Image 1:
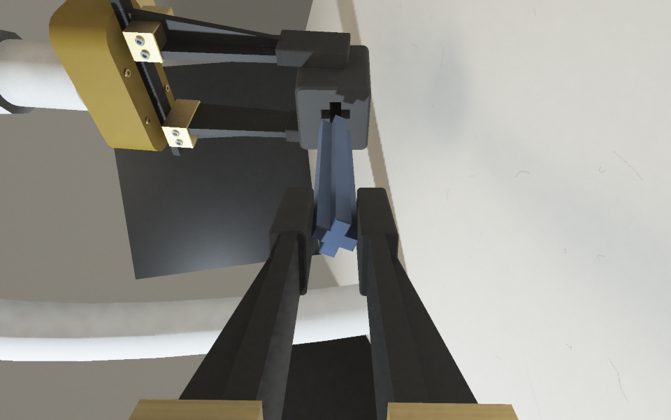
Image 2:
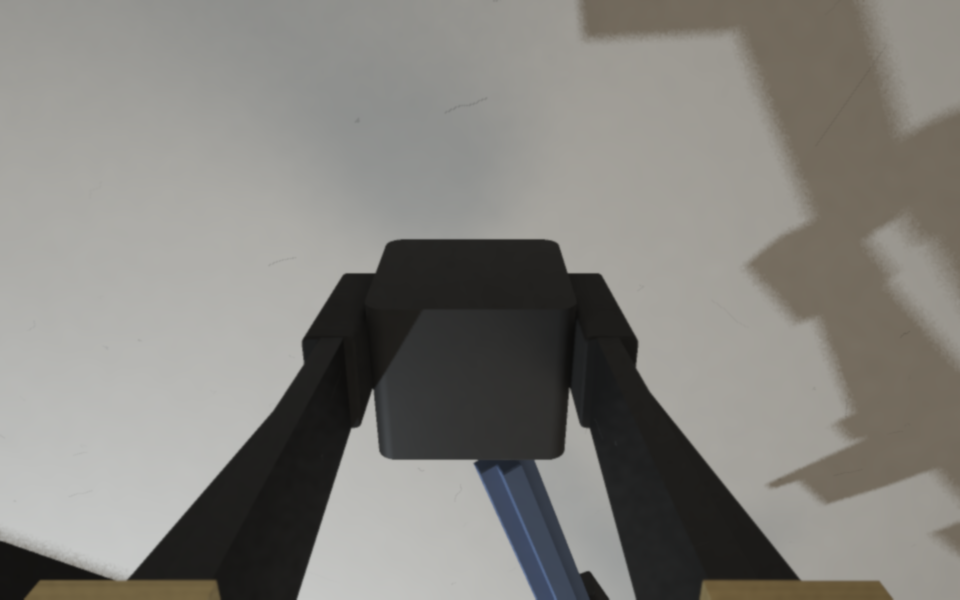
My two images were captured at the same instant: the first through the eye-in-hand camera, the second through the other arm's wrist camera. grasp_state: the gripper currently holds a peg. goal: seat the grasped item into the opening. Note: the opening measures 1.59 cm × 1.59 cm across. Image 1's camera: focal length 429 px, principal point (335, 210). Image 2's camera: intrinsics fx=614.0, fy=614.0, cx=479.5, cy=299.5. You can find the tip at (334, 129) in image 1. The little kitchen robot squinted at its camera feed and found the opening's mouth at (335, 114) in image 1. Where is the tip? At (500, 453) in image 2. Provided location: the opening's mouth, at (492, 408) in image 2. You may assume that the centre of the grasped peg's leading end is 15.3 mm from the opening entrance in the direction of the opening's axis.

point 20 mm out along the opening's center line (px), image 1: (334, 138)
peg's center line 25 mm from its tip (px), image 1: (334, 149)
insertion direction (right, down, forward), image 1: [0.02, -0.78, 0.62]
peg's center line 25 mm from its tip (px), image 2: (526, 514)
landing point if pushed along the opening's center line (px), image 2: (501, 409)
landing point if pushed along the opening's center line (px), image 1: (335, 110)

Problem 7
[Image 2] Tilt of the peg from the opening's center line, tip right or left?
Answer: left

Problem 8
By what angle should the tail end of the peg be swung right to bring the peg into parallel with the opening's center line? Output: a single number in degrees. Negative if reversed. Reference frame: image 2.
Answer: -19

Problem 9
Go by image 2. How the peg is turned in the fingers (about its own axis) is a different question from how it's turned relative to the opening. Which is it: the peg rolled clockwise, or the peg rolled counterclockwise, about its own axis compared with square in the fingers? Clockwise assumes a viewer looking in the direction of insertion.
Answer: clockwise

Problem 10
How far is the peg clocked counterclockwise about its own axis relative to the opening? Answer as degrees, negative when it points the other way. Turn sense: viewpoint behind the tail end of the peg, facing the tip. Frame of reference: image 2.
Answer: -23

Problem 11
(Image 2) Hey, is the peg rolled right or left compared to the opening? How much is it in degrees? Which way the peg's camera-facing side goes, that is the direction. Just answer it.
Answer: 23° right

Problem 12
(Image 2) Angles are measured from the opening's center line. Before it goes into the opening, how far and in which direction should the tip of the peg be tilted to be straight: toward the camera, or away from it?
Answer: 2° away from the camera

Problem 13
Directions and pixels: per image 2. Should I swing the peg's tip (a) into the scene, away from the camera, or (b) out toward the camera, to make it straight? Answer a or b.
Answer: a
